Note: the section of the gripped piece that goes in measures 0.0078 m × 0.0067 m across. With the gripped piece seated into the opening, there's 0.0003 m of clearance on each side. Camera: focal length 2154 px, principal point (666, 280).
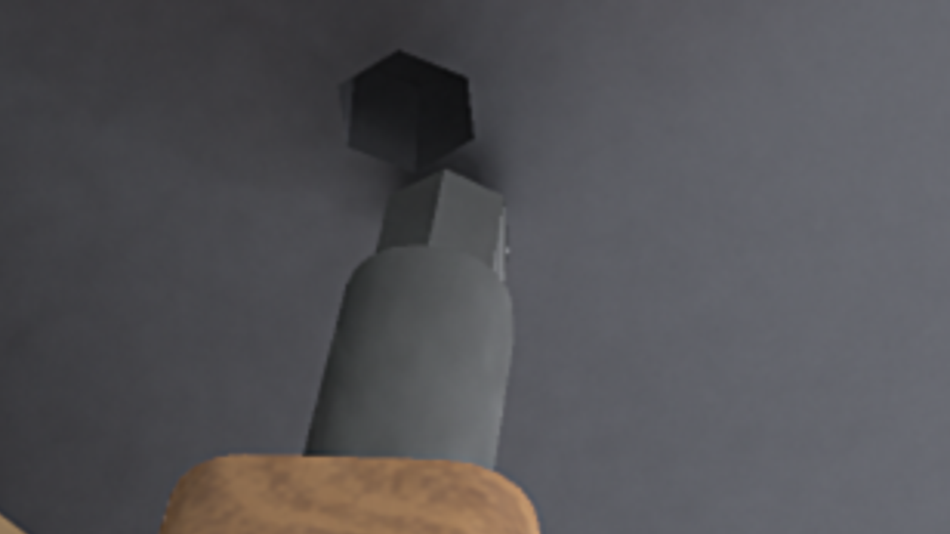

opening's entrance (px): (407, 112)
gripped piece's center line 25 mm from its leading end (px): (387, 526)
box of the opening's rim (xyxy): [339, 52, 473, 169]
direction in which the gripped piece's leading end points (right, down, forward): [0.05, -0.63, 0.78]
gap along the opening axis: 1.3 mm
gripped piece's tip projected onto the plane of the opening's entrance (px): (450, 207)

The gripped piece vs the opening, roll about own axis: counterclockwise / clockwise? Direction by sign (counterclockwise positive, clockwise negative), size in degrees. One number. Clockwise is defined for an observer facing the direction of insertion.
-2

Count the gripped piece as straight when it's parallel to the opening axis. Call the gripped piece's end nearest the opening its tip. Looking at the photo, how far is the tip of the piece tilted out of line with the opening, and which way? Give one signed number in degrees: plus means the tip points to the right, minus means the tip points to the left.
6°

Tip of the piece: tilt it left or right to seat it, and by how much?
Left by 6°

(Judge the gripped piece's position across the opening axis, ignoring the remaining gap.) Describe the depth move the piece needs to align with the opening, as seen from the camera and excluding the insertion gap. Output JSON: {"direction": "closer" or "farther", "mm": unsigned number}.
{"direction": "closer", "mm": 6.6}

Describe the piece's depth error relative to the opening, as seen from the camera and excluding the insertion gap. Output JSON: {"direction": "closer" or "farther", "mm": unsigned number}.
{"direction": "farther", "mm": 6.6}

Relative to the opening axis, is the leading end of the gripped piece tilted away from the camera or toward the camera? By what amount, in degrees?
toward, 1°

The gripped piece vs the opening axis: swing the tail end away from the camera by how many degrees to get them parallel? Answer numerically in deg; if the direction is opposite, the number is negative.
-1
